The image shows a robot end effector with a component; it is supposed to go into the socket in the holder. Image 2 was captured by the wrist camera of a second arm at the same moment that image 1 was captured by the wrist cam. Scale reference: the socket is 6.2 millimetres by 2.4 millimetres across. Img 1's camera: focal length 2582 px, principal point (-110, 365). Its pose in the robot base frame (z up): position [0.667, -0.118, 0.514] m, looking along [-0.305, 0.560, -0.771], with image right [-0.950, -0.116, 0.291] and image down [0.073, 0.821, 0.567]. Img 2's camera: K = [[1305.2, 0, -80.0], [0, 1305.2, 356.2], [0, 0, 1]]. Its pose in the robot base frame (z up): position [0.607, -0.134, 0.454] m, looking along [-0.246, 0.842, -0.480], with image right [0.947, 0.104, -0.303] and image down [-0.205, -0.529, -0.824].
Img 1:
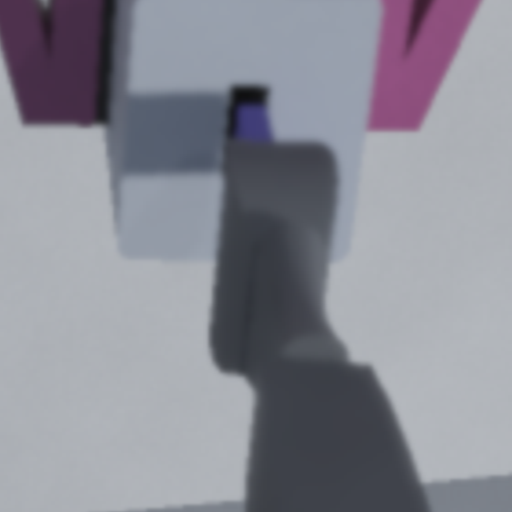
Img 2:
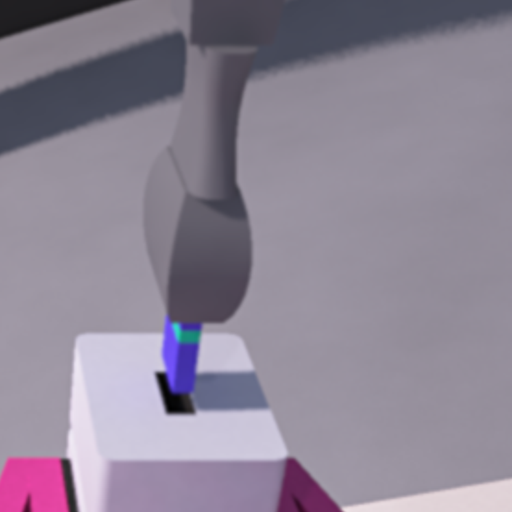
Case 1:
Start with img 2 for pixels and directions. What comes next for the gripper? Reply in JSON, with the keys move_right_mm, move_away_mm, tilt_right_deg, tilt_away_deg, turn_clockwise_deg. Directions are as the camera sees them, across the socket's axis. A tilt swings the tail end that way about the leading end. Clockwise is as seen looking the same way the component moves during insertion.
{"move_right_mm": 0.0, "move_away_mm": 0.0, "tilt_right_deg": 0, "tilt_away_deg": 0, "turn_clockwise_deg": 0}
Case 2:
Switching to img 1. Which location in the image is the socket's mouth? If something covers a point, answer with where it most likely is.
(245, 131)
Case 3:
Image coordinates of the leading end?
(248, 145)
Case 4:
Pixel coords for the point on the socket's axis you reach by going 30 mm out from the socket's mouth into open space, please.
(307, 429)
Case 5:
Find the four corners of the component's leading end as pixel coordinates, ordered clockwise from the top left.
(238, 104), (266, 104), (258, 186), (230, 186)
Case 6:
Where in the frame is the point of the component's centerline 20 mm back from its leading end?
(288, 335)
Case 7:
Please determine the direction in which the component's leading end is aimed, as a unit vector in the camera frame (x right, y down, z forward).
[0.01, -0.56, 0.83]
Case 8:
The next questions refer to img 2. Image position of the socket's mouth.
(174, 392)
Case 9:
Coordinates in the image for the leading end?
(176, 374)
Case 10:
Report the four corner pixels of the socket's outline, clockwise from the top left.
(153, 371), (183, 371), (196, 414), (165, 414)
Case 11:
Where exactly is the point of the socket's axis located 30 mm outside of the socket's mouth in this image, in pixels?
(220, 21)
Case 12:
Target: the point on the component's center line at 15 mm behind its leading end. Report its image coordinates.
(198, 201)
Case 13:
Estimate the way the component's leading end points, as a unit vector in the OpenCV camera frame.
[0.00, 0.85, 0.53]
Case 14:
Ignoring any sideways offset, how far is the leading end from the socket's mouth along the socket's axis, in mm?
1.7 mm
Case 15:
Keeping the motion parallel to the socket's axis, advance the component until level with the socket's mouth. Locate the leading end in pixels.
(174, 392)
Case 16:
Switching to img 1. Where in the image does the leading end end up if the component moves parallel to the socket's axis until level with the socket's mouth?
(245, 131)
